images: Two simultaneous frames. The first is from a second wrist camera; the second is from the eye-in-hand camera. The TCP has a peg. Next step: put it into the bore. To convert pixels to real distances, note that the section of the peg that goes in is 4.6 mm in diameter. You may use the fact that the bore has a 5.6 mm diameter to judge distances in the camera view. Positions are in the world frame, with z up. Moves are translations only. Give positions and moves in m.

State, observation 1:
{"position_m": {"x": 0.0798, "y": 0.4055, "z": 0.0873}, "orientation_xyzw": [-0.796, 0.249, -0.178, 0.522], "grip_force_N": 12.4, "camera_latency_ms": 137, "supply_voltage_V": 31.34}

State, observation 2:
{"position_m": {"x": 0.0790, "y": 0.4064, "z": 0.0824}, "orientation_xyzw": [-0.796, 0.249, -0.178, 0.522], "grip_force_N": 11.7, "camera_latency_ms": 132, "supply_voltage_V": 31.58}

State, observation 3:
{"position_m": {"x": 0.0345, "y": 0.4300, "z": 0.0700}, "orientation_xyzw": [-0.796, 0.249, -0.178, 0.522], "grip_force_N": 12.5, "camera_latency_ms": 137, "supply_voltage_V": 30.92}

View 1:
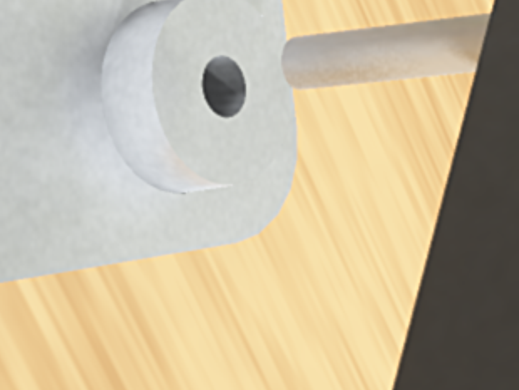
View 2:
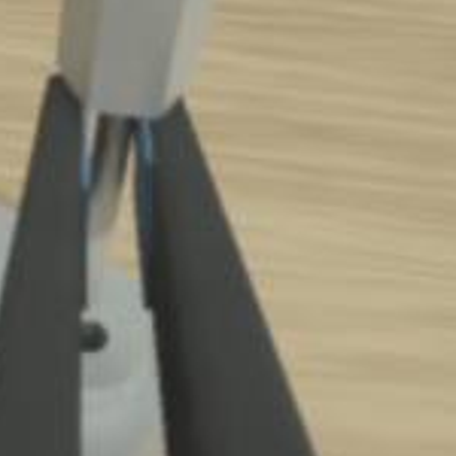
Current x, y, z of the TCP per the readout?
{"x": 0.0345, "y": 0.4300, "z": 0.0700}

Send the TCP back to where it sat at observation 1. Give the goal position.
{"x": 0.0798, "y": 0.4055, "z": 0.0873}

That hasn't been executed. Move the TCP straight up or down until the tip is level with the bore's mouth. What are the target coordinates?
{"x": 0.0345, "y": 0.4300, "z": 0.0605}
